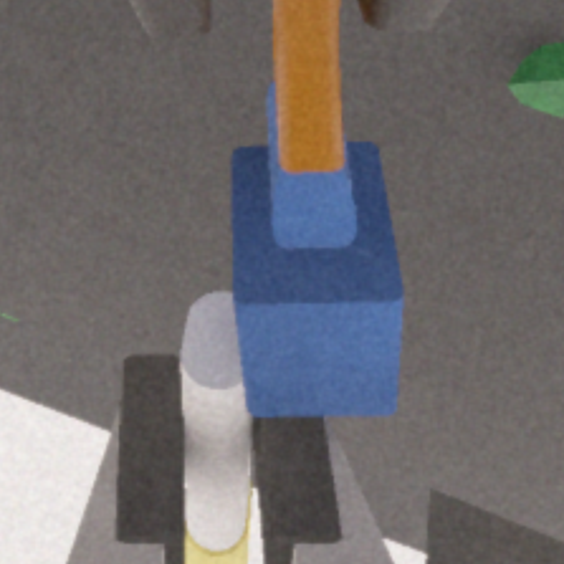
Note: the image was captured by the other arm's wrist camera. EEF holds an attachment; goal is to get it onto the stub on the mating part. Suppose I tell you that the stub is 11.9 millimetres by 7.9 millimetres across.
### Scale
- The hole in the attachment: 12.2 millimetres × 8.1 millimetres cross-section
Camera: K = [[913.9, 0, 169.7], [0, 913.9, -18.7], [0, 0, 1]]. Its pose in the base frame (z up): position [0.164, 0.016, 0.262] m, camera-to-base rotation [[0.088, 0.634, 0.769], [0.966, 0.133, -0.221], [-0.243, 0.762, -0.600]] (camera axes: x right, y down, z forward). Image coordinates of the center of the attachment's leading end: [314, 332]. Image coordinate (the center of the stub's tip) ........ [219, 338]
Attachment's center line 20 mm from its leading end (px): [310, 210]
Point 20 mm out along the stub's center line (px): [221, 220]
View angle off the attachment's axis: 33°
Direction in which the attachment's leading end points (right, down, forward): [0.11, 0.81, 0.58]
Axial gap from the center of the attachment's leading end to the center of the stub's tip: 0.9 mm
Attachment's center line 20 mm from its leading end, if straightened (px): [328, 212]
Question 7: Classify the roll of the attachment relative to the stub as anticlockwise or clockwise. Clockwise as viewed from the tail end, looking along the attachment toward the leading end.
Anticlockwise
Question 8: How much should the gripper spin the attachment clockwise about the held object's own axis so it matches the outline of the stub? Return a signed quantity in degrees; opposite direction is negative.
7
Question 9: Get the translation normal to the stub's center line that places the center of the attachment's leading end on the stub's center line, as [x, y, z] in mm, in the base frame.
[-0.7, -9.9, 2.6]
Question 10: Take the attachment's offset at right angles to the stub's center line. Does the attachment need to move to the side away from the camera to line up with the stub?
No
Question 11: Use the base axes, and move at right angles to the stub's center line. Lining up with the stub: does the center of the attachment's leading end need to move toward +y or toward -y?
-y
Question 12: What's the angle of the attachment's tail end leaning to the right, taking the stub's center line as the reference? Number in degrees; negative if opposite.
-5
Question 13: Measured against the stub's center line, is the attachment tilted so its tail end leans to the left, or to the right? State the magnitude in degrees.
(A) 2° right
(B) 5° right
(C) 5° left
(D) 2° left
C
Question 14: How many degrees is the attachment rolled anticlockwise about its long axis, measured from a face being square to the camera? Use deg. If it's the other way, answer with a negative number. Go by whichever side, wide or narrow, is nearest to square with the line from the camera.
2
